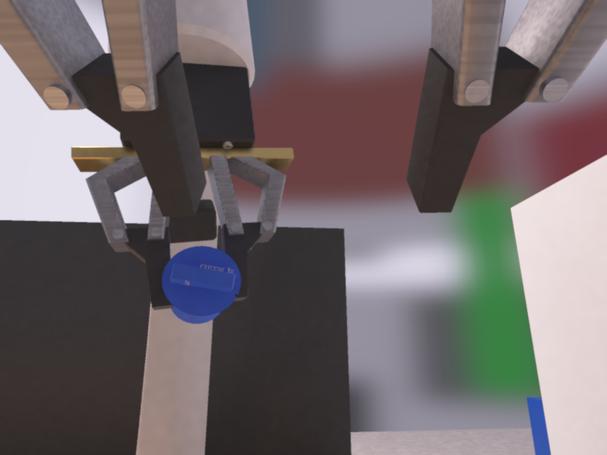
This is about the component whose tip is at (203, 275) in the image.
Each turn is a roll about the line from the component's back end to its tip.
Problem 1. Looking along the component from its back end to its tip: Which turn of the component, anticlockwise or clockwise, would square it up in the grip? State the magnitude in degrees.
15.8 deg clockwise
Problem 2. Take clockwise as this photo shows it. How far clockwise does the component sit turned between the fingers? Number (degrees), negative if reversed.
15.8
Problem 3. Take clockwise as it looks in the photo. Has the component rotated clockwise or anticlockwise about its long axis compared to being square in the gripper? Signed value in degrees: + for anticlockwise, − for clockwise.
-15.8
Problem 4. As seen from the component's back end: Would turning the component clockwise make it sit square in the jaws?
Yes
